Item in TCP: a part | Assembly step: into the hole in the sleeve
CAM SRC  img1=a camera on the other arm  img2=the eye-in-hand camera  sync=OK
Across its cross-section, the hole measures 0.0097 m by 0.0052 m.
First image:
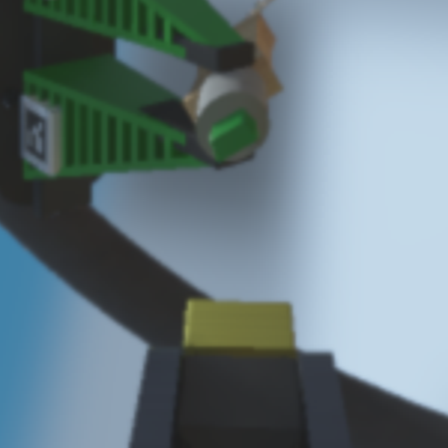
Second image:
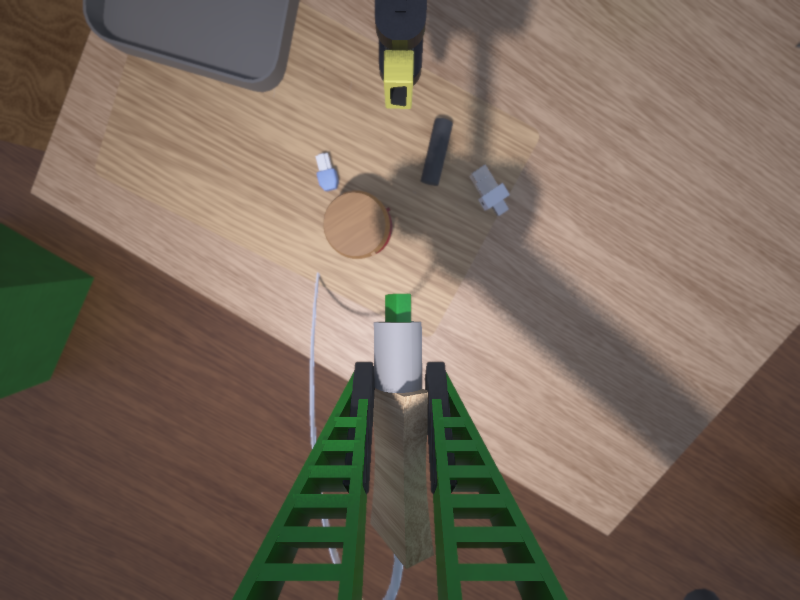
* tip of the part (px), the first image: (232, 141)
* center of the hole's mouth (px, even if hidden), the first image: (240, 333)
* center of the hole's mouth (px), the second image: (398, 96)
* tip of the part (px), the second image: (397, 294)
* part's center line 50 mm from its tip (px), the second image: (398, 460)
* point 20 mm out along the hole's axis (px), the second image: (396, 159)
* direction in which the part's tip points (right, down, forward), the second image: [-0.01, -1.00, 0.03]
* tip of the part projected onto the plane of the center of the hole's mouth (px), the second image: (401, 93)
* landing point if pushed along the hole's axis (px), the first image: (227, 341)
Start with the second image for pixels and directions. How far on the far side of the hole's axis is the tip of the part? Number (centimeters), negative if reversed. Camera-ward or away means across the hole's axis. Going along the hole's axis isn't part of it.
-0.16
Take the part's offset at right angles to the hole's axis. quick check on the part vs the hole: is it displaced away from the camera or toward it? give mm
toward the camera, 1.6 mm
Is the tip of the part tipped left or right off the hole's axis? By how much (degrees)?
left, 2 degrees
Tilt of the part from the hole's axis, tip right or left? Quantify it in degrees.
left, 2 degrees
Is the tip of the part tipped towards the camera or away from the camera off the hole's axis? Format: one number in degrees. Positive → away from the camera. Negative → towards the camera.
0
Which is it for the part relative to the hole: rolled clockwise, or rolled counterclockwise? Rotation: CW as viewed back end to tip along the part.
clockwise
